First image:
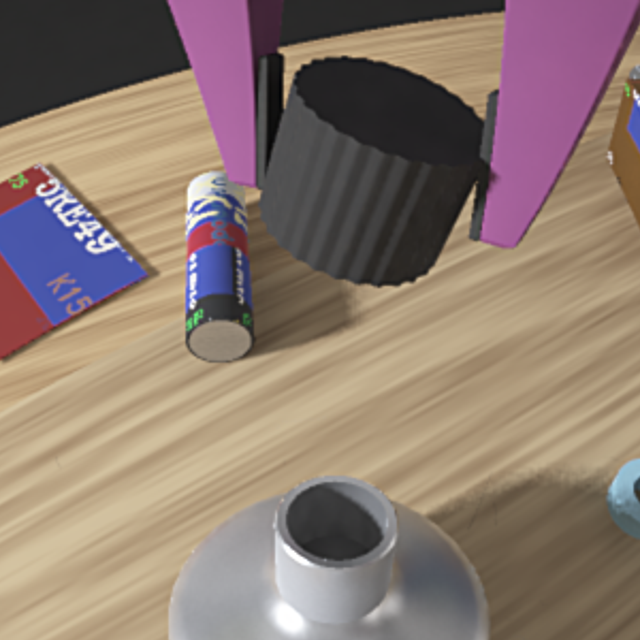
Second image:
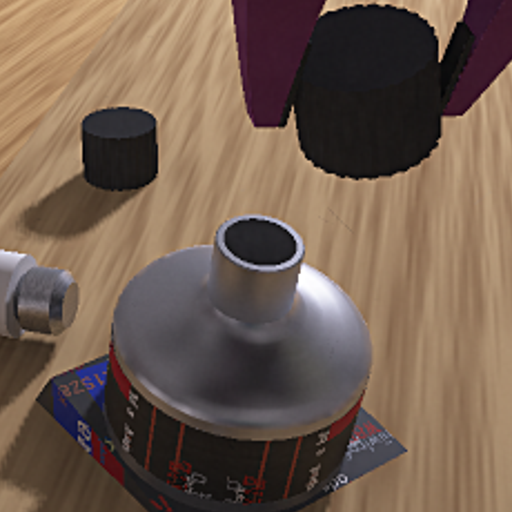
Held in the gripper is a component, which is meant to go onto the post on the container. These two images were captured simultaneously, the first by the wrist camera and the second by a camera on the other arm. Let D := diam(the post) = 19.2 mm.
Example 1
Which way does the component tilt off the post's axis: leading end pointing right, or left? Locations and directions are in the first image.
left
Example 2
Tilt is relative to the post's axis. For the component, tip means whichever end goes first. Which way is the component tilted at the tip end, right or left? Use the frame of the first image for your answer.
Left
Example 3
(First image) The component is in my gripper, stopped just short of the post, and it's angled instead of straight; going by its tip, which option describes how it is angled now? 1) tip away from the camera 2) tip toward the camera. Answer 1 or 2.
1
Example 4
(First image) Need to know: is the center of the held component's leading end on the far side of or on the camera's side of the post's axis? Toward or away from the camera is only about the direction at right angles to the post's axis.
far side
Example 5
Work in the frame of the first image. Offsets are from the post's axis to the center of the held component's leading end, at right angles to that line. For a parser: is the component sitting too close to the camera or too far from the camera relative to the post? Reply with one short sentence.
It is too far from the camera.
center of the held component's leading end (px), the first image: [350, 223]
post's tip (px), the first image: [337, 519]
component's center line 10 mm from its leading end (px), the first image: [372, 165]
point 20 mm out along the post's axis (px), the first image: [342, 424]
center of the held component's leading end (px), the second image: [369, 132]
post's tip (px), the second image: [260, 241]
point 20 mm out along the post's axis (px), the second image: [275, 165]
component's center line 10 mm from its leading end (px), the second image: [365, 89]
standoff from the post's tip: 39.6 mm
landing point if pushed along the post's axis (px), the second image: [328, 293]
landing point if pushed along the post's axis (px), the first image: [340, 430]
